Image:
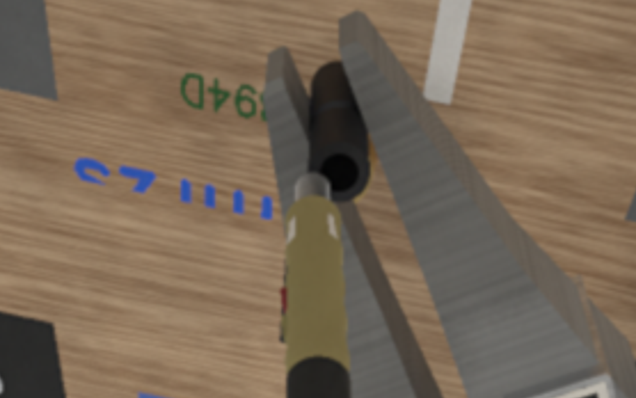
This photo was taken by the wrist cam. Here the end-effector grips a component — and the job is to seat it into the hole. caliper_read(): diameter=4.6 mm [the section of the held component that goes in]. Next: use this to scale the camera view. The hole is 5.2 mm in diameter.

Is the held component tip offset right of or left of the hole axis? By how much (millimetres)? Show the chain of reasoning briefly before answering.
Tip at (312, 188), hole at (339, 173)
Gap along the axis ≈ 0.2 mm
Pushed straight in, it lands at (312, 188)
Its miss has a component of 26.9 px left
Scale that way ≈ 7.62 px/mm
Offset = 26.9 / 7.62 = 3.5 mm
Answer: left, 3.5 mm
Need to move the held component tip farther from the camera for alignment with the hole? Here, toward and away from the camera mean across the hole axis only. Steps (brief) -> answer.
Tip at (312, 188), hole at (339, 173)
Gap along the axis ≈ 0.2 mm
Pushed straight in, it lands at (312, 188)
Its miss has a component of 14.8 px farther from the camera
Scale that way ≈ 7.39 px/mm
Offset = 14.8 / 7.39 = 2.0 mm
Answer: no
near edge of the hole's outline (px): (339, 153)
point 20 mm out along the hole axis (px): (340, 263)
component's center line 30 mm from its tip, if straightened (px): (310, 332)
